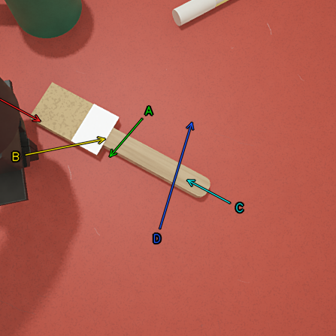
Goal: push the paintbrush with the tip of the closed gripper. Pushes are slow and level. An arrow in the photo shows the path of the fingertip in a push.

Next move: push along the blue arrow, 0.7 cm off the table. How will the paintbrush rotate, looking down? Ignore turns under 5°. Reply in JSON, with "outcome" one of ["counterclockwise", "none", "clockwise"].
{"outcome": "counterclockwise"}
